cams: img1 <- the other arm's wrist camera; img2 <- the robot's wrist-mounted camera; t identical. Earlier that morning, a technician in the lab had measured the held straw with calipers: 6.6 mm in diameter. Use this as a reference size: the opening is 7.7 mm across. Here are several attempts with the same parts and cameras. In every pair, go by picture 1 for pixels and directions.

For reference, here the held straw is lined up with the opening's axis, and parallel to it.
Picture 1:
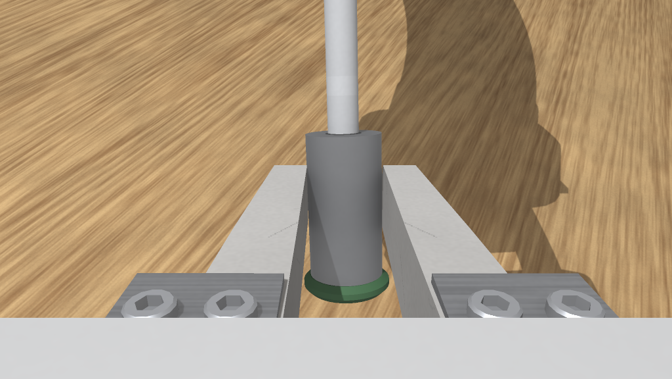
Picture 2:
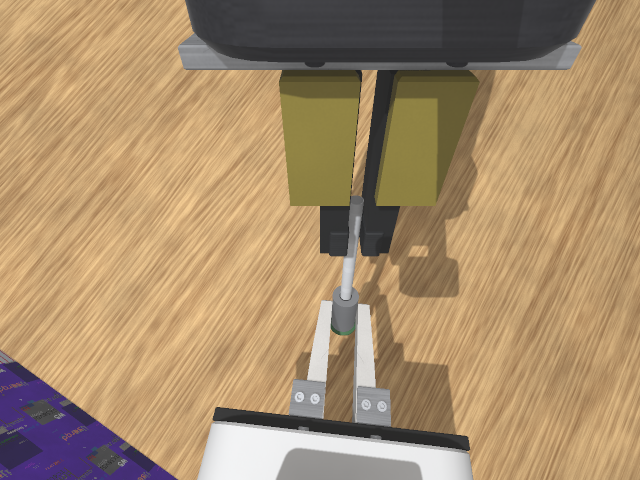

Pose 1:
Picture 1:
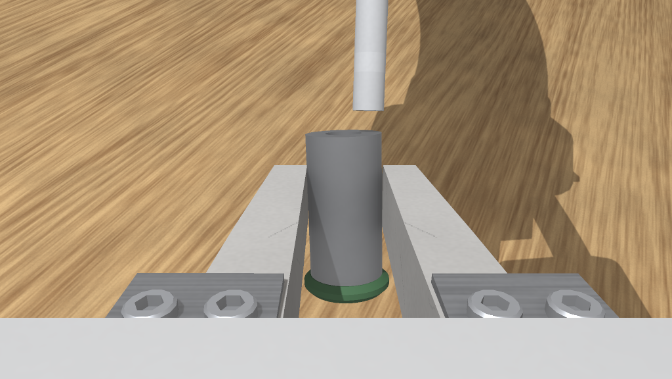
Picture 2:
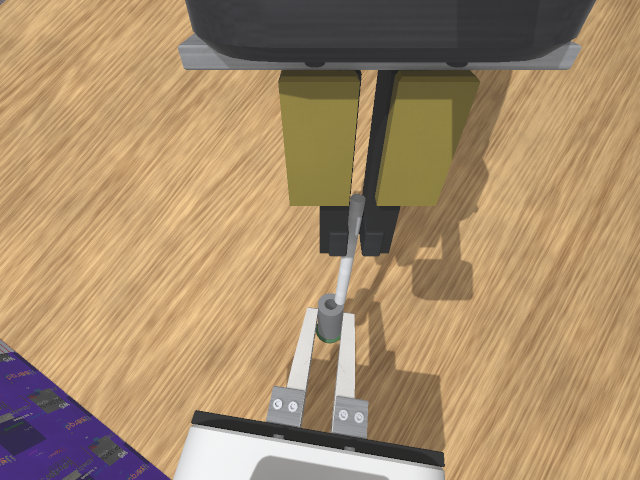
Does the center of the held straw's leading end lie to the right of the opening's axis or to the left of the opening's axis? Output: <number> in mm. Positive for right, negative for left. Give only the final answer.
5
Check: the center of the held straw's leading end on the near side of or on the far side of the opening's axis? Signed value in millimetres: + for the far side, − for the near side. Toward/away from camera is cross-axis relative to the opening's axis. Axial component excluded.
1
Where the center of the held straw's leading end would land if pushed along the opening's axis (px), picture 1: [368, 132]

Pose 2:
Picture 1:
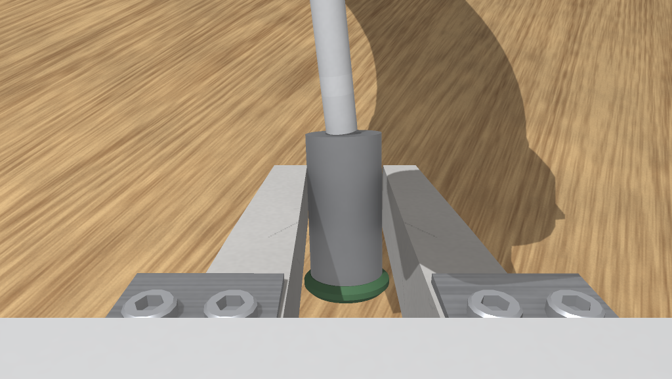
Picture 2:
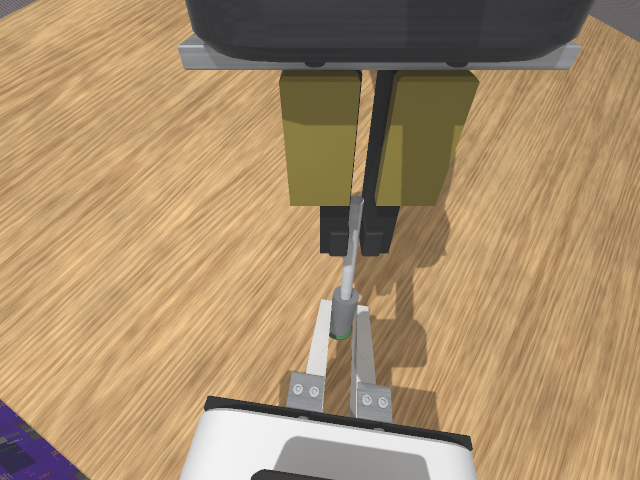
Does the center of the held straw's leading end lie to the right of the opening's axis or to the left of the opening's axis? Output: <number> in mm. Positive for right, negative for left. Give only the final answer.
0
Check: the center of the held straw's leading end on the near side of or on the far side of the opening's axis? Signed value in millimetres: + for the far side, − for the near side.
-2
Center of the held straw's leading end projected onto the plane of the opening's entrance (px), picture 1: [341, 133]

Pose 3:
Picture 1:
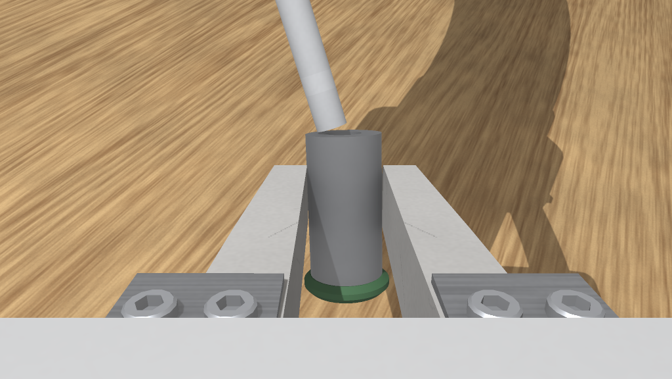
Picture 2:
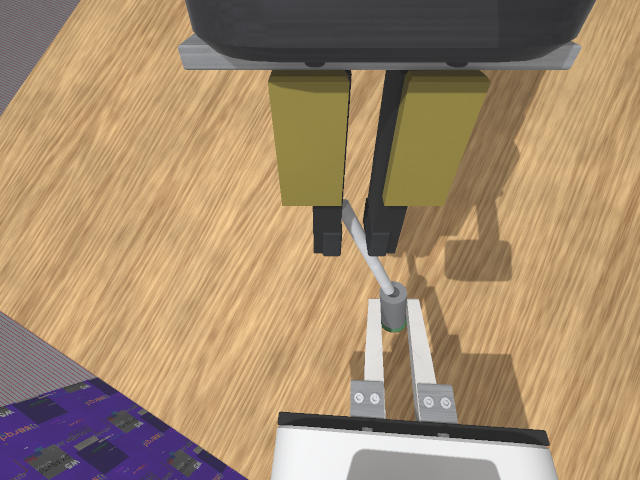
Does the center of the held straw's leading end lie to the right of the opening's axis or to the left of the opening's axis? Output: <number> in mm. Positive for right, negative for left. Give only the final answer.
-2
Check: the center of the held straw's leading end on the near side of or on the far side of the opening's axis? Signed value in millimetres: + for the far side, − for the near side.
1
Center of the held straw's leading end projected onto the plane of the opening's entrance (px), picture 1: [332, 133]
